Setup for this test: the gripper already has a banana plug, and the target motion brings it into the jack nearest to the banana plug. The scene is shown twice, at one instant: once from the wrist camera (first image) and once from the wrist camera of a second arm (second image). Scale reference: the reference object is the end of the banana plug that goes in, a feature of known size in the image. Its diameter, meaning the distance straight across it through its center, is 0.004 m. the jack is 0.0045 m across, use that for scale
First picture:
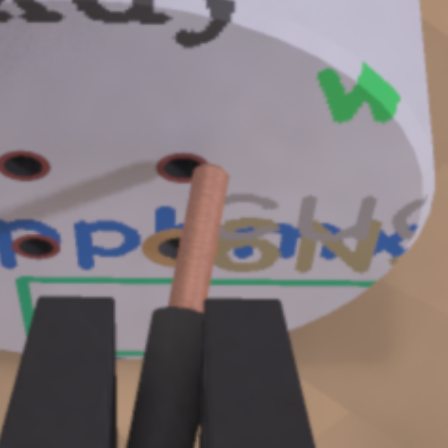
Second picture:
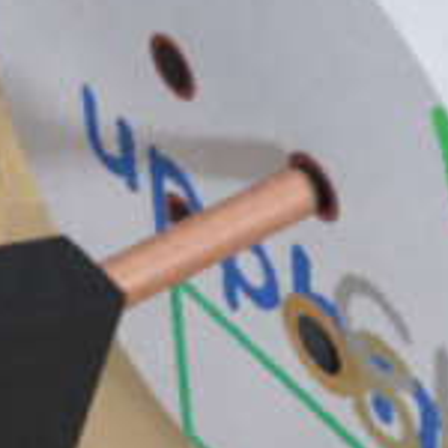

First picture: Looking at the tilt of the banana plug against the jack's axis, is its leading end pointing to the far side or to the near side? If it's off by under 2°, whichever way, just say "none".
near side
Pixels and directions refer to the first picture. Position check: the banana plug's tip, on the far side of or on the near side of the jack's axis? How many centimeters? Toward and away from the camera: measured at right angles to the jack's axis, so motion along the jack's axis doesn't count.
near side, 0.42 cm
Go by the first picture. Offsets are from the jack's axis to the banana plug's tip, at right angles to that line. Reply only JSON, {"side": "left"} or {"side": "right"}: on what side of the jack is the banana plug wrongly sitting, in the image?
{"side": "right"}
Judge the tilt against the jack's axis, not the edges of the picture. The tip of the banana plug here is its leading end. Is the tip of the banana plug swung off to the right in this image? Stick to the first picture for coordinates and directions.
Yes.
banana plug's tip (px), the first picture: (212, 169)
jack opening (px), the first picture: (183, 168)
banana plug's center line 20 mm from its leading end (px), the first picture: (181, 337)
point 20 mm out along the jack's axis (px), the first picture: (182, 324)
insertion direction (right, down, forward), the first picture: [0.01, -0.90, 0.44]
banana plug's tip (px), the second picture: (307, 187)
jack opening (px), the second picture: (313, 186)
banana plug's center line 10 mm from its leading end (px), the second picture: (189, 247)
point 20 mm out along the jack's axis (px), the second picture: (101, 312)
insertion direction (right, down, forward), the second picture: [0.78, -0.42, 0.47]
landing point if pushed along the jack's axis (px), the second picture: (339, 168)
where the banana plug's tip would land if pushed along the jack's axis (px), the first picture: (212, 147)
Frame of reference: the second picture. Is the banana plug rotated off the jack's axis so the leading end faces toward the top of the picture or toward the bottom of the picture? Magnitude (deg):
down, 3.6°
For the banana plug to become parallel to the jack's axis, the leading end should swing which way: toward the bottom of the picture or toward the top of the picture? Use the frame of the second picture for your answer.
up
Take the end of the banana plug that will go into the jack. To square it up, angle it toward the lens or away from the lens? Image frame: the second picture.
Away from the lens
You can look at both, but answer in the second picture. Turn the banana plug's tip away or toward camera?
away
